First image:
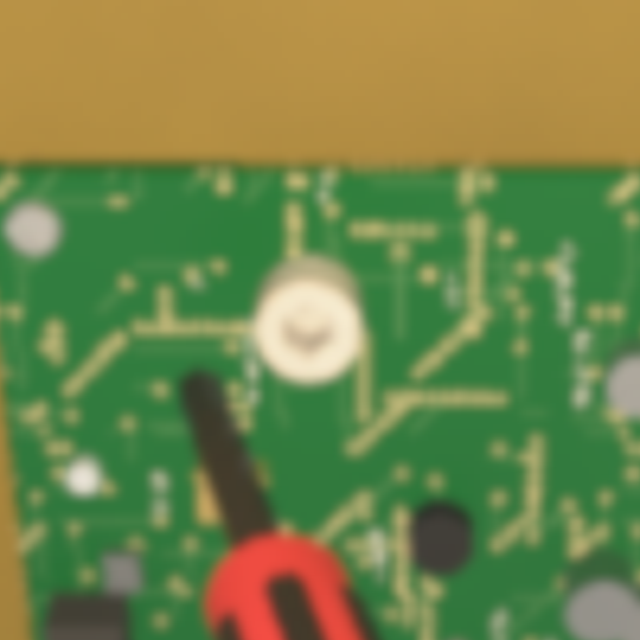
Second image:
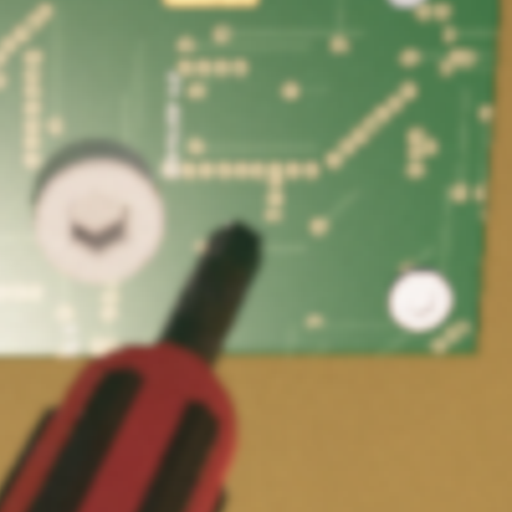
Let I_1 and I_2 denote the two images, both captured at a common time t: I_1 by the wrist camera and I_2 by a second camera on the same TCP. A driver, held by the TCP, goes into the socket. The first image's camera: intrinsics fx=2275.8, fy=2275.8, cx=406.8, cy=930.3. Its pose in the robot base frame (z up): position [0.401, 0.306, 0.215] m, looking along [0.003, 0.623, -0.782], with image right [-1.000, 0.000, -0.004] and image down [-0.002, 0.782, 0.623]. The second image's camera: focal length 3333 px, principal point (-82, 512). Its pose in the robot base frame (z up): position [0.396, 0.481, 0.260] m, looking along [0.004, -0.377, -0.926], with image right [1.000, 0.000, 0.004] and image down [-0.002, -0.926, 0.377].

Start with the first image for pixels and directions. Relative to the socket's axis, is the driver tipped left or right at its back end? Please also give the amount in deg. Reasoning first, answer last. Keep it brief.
Leading end at (198, 387)
30 mm back along its center line: (253, 534)
If it were straight, that would be at (172, 538)
The difference has a component of 80.1 px right
At about 11.59 px/mm, that's 80.1 / 11.59 = 6.9 mm
Its back end leans asin(6.9 / 30) = 13° that way, so its leading end points left
Answer: right, 13°
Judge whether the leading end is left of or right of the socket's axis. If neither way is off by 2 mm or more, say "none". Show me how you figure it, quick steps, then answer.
Leading end at (198, 387), socket at (308, 334)
Gap along the axis ≈ 9.9 mm
Pushed straight in, it lands at (206, 344)
Its miss has a component of 99.7 px left
Scale that way ≈ 10.03 px/mm
Offset = 99.7 / 10.03 = 9.9 mm
Answer: left
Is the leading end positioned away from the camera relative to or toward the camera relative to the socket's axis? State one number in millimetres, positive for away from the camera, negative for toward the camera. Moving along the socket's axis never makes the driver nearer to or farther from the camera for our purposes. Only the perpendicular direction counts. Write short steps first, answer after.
The first image: leading end at (198, 387), socket at (308, 334)
The second image: leading end at (237, 246), socket at (99, 223)
Let g be the gap along the axis, d the offset away from the first image's camera, and s the offset to the right in the first image
s ≈ -9.9 mm
In the first image it looks 6.1 mm out along the axis: 0.41 g + 0.91 d + 0.05 s = 6.1
In the second image it looks 3.8 mm out along the axis: 0.3 g - 0.89 d - 0.33 s = 3.8
Solving: g = 10.0 mm, d = 2.8 mm
Answer: 2.8
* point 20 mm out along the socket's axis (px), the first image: (299, 423)
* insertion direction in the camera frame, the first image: [0.00, -0.62, 0.78]
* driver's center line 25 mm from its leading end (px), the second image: (187, 348)
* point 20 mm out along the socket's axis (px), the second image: (113, 301)
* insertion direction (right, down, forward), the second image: [0.00, -0.38, 0.93]
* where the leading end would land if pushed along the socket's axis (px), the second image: (226, 209)
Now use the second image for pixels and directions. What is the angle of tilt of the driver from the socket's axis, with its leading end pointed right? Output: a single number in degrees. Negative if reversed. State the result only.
13
